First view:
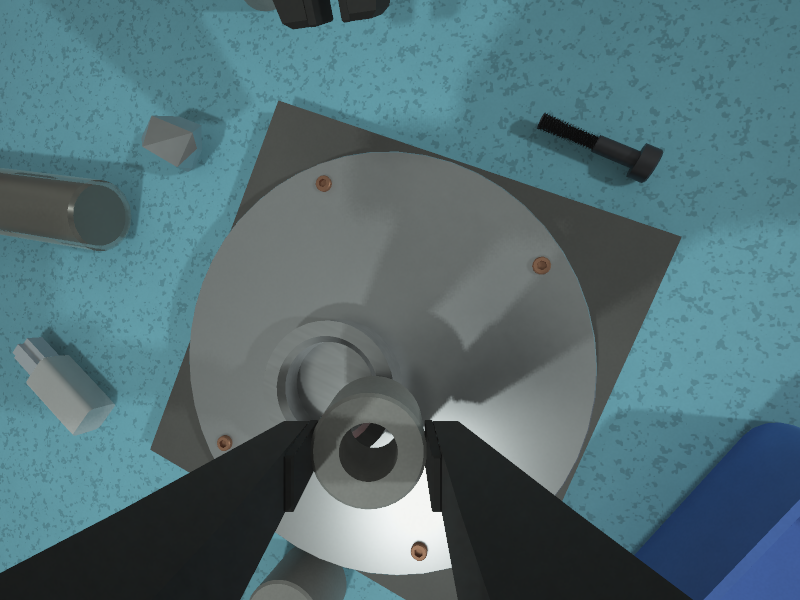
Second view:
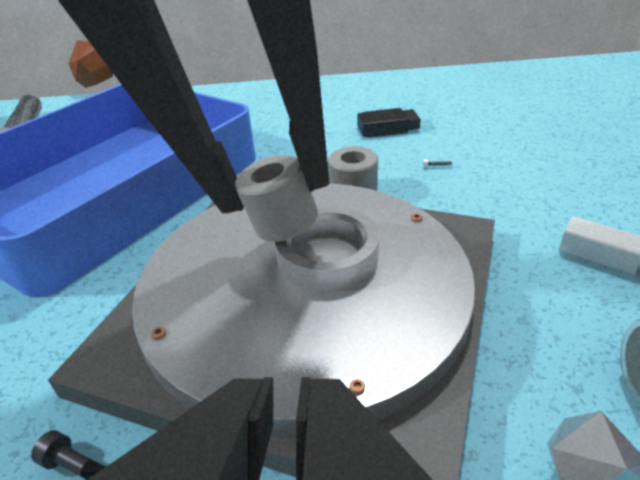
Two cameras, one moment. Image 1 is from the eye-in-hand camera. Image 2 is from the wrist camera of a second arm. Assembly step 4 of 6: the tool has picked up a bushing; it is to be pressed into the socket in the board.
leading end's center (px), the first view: [374, 423]
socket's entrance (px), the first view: [326, 390]
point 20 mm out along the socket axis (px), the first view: [297, 404]
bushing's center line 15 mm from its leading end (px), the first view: [370, 439]
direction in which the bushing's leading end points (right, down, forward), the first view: [0.00, 0.00, 1.00]
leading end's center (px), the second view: [286, 220]
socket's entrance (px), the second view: [326, 235]
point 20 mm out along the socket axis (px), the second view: [324, 195]
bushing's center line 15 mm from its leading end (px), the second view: [275, 192]
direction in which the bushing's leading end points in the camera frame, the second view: [0.28, 0.76, 0.59]
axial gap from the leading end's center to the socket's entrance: 3 mm
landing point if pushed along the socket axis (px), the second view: [287, 226]
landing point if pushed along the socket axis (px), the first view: [377, 420]

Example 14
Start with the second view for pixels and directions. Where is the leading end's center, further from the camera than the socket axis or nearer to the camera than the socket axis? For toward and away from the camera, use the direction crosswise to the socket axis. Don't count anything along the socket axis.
further

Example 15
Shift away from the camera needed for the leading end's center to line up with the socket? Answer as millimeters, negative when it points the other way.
-9

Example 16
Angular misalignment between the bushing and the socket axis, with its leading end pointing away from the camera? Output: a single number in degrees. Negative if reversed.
-1

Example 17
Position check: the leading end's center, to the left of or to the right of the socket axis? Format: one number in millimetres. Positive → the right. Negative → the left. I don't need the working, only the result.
-17

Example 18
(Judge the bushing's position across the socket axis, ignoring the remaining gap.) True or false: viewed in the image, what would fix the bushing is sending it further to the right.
True

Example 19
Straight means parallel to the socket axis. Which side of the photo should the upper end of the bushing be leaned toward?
The right.

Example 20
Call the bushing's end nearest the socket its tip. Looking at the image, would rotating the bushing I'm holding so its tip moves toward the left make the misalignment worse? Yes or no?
No
